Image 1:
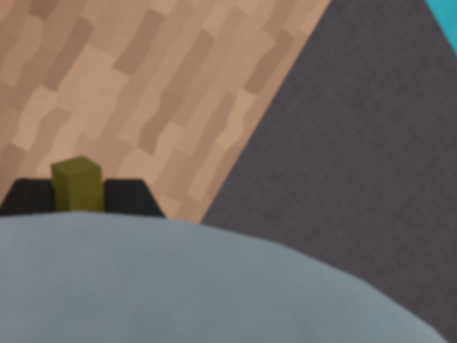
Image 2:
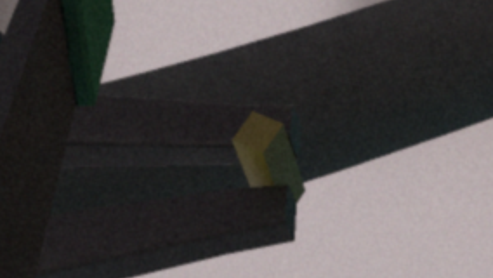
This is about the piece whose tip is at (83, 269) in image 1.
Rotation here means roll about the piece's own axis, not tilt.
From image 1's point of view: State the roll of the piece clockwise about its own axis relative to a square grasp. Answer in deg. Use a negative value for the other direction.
-29

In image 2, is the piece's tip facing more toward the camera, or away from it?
toward

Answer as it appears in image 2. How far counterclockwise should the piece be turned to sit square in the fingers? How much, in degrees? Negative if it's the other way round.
29

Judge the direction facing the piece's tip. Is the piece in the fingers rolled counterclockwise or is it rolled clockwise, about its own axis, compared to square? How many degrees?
29° clockwise
